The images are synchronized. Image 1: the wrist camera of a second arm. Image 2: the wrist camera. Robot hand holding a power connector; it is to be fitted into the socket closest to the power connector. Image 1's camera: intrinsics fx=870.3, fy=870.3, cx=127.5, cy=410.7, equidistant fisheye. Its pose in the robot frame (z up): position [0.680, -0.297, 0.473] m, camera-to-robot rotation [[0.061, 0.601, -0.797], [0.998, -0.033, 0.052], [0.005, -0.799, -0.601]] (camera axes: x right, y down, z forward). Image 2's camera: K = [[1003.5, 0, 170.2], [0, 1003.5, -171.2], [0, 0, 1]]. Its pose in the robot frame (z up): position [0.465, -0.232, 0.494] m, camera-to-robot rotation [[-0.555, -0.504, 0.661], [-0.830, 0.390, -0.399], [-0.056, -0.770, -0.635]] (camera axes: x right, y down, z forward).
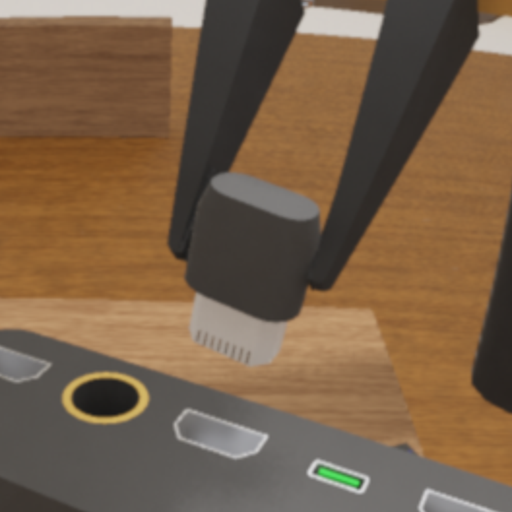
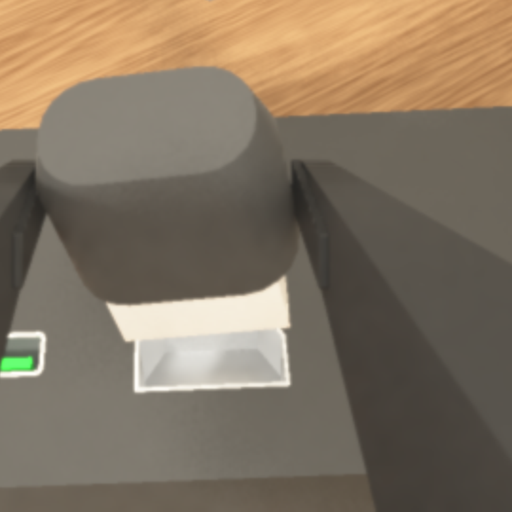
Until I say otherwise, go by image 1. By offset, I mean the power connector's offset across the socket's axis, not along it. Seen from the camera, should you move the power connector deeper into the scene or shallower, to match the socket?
Shallower

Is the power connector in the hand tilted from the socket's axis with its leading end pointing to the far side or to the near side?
Far side

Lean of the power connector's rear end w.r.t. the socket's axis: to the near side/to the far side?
Near side

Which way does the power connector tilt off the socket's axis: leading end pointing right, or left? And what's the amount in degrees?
7.1° left

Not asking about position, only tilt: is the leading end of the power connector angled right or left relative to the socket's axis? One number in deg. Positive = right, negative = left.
-7.1

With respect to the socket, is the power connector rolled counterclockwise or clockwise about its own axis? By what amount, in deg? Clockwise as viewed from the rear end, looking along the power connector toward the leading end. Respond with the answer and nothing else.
0.9° clockwise
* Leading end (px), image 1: [230, 344]
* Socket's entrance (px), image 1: [217, 435]
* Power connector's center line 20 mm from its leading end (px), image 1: [248, 269]
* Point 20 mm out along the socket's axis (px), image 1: [222, 365]
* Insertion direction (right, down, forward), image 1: [0.00, 0.80, 0.60]
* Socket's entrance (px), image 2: [210, 346]
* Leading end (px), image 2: [206, 294]
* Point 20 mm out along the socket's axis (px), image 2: [205, 279]
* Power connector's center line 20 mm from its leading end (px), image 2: [177, 212]
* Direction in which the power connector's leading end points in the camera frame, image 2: [0.19, 0.76, 0.63]
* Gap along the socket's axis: 23.6 mm
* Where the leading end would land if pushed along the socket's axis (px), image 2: [211, 373]
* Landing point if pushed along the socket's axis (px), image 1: [223, 426]
